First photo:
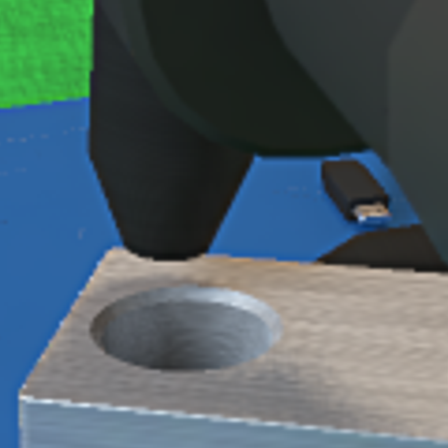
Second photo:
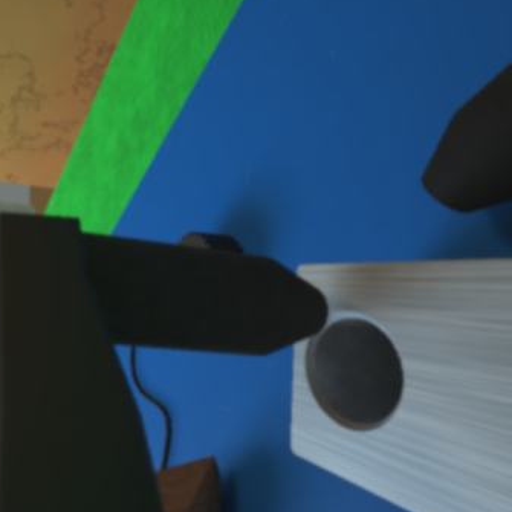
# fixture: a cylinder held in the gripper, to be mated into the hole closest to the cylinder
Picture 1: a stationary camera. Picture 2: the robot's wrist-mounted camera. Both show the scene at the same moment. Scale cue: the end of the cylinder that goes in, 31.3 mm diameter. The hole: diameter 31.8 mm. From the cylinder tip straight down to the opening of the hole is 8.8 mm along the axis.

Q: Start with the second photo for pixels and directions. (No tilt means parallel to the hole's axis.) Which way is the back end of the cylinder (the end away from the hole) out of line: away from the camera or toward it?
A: Toward it
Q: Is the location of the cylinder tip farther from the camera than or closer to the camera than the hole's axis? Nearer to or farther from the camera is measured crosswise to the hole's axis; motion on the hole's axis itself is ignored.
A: Farther
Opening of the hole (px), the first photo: (186, 327)
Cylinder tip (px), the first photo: (166, 244)
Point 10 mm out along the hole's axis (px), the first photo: (185, 278)
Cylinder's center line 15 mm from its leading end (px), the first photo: (169, 171)
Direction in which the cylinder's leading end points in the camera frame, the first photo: [-0.03, 0.91, 0.40]
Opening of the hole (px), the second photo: (348, 369)
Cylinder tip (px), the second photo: (306, 310)
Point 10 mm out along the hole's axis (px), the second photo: (320, 367)
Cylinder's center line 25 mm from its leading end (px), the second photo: (239, 303)
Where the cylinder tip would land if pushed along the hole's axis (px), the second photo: (330, 312)
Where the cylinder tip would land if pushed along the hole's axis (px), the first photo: (167, 286)
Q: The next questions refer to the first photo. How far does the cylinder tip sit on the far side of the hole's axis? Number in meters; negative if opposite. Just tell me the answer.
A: 0.018
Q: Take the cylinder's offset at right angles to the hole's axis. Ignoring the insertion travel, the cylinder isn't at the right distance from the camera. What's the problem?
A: It's too far from the camera.
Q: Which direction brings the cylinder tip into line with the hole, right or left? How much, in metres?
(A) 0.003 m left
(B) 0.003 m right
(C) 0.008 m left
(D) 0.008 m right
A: B
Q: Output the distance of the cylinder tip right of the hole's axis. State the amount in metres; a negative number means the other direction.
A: -0.003
